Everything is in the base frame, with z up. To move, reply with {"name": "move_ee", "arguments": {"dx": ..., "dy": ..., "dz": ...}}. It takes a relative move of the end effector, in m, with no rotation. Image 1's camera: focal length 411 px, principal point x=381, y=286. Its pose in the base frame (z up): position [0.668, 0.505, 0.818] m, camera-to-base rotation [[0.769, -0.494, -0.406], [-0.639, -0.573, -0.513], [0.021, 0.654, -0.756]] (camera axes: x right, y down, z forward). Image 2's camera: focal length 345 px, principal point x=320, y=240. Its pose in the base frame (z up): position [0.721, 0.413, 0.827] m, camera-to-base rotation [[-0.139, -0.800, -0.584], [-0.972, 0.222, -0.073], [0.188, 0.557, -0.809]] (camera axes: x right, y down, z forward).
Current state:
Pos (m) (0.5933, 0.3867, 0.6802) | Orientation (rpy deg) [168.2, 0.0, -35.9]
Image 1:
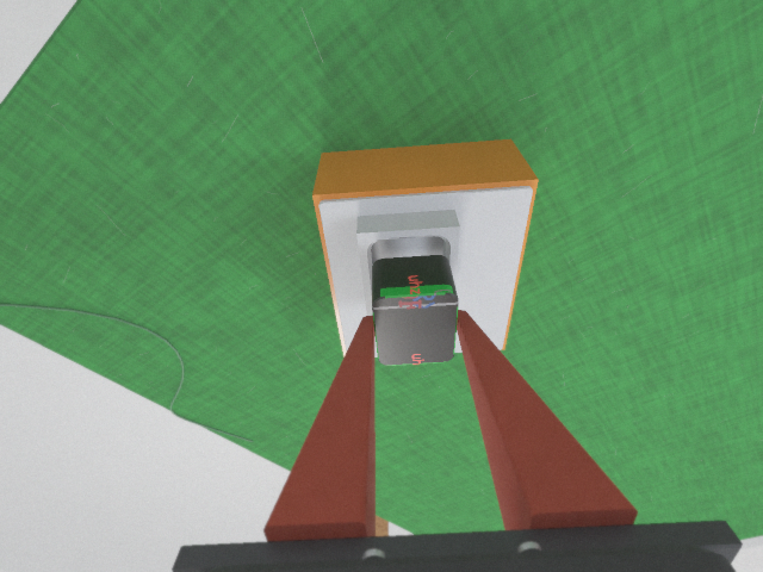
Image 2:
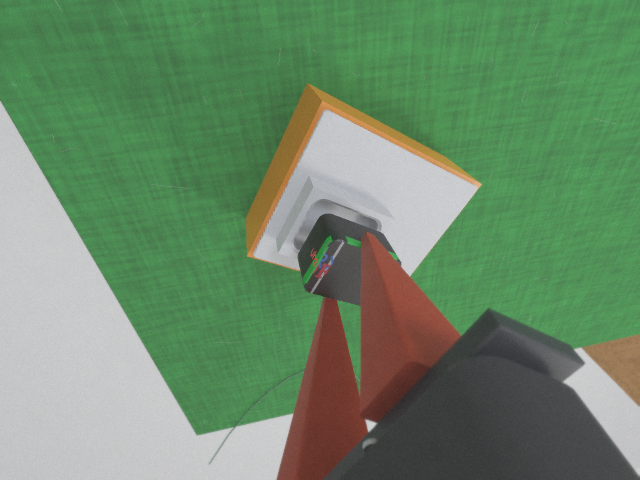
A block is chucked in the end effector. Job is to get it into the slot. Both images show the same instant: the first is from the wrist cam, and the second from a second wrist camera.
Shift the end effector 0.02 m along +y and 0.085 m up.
{"name": "move_ee", "arguments": {"dx": 0.0000, "dy": 0.0200, "dz": 0.0850}}

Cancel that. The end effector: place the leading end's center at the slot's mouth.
{"name": "move_ee", "arguments": {"dx": 0.0001, "dy": 0.0001, "dz": -0.0122}}
